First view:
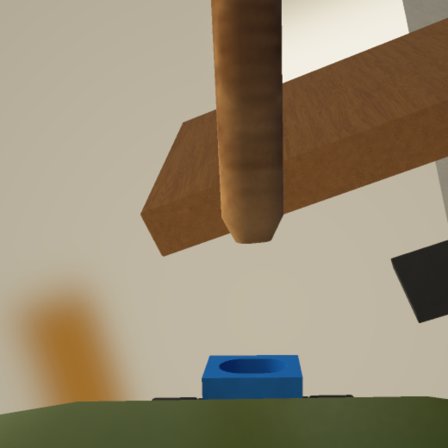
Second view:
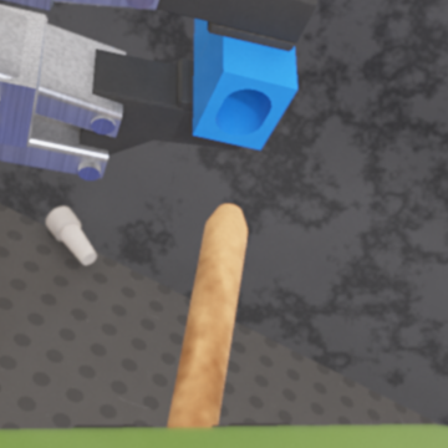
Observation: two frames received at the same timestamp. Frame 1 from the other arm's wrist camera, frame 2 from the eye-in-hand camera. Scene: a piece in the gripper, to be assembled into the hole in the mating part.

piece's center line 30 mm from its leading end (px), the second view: (200, 380)
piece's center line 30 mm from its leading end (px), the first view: (247, 35)
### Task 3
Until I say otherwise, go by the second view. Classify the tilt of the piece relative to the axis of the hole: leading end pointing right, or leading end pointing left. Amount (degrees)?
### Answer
right, 8°
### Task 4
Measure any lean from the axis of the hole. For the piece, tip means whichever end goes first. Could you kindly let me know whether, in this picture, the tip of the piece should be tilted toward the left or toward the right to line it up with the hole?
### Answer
The tip should be tilted toward the left.
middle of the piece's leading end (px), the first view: (253, 240)
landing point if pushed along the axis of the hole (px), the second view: (227, 111)
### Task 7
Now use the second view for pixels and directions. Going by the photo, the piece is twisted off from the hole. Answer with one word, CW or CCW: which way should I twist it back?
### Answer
CW
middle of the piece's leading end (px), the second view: (229, 216)
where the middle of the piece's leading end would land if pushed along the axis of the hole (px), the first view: (254, 370)
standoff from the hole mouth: 22 mm
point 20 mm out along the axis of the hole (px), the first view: (251, 252)
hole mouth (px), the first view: (253, 365)
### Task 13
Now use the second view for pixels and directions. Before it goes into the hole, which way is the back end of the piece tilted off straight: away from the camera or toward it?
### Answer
The back end is tilted 4° toward the camera.
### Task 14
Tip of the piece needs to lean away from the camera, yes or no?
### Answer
No
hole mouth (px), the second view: (243, 113)
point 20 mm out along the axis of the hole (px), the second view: (245, 207)
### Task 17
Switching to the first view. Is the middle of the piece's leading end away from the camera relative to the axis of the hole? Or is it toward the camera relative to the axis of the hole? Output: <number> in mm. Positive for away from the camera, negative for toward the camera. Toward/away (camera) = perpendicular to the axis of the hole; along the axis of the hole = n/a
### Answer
-3
